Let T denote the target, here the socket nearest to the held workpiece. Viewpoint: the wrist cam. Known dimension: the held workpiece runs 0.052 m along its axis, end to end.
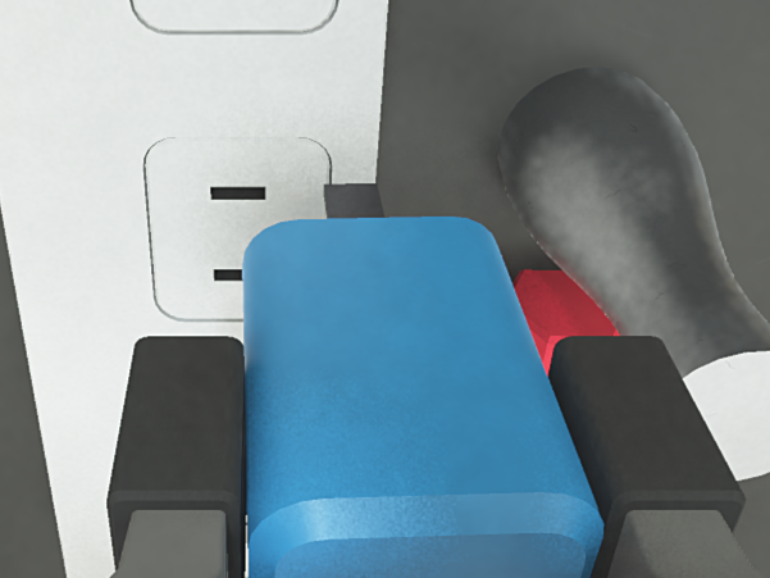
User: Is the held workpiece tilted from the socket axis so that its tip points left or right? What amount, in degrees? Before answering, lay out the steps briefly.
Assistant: Tip at [347, 229]
30 mm back along its center line: [379, 417]
If it were straight, that would be at [369, 408]
The difference has a component of 10.3 px right
At about 10.42 px/mm, that's 10.3 / 10.42 = 1.0 mm
Its rear end leans asin(1.0 / 30) = 2° that way, so its tip points left
So: 2° left

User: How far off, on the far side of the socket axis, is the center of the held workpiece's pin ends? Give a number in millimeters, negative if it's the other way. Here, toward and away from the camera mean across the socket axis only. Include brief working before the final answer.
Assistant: Tip at [347, 229], socket at [238, 235]
Gap along the axis ≈ 2.8 mm
Pushed straight in, it lands at [345, 216]
Its miss has a component of 14.7 px toward the camera
Scale that way ≈ 6.54 px/mm
Offset = 14.7 / 6.54 = 2.2 mm
So: -2.2

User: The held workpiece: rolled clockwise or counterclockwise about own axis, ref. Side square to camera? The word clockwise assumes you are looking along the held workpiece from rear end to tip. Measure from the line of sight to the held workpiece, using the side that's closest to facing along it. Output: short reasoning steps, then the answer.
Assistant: Across its tip, its midline runs from [321, 230] to [372, 228]
Square to the camera, that would run from [321, 233] to [372, 225]
So it's rolled about 11° clockwise
So: clockwise

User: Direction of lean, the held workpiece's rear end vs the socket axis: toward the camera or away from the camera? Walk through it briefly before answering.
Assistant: Tip at [347, 229]
30 mm back along its center line: [379, 417]
If it were straight, that would be at [369, 408]
The difference has a component of 10.0 px away from the camera
At about 7.5 px/mm, that's 10.0 / 7.5 = 1.3 mm
Its rear end leans asin(1.3 / 30) = 2° that way, so its tip points toward the camera
So: away

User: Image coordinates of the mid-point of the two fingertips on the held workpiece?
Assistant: [389, 430]

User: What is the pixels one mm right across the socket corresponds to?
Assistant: 7.9

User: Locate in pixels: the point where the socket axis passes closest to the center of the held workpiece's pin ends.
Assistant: [238, 248]
